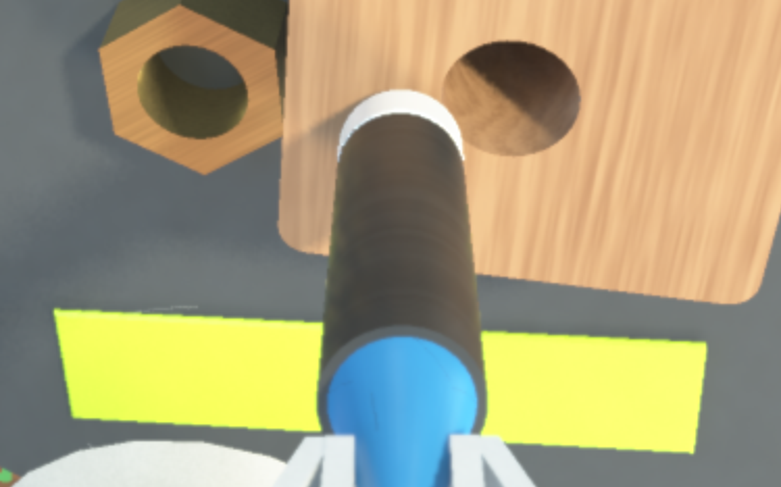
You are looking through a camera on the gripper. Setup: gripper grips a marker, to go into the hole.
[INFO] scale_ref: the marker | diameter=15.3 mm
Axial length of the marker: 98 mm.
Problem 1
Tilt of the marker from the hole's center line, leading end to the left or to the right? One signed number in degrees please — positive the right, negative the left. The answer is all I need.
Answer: -4
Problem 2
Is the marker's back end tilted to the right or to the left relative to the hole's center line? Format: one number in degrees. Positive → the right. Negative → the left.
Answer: 4
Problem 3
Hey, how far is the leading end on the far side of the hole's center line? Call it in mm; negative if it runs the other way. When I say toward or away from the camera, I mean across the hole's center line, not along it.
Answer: 7.5
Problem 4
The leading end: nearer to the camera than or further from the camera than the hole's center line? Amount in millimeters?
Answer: Further, 7.5 mm
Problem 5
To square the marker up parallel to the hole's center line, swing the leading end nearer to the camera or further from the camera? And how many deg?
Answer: Nearer, 17°
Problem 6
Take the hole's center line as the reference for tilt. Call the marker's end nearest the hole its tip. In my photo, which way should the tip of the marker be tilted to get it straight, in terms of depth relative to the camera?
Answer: Toward the camera
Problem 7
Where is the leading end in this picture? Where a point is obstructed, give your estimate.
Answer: [400, 146]
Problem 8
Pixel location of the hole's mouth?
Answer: [510, 99]
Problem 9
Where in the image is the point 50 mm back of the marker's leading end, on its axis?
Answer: [401, 309]
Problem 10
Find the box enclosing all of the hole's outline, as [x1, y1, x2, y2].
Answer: [441, 40, 580, 156]
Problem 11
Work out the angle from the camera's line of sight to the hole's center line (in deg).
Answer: 34°
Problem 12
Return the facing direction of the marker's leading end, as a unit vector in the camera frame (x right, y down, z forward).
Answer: [0.00, -0.37, 0.93]
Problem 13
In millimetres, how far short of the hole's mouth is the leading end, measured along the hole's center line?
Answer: 2.1 mm
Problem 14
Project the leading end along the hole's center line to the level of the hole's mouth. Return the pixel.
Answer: [401, 136]
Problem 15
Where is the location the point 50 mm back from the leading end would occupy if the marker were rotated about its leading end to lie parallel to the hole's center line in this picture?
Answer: [355, 425]
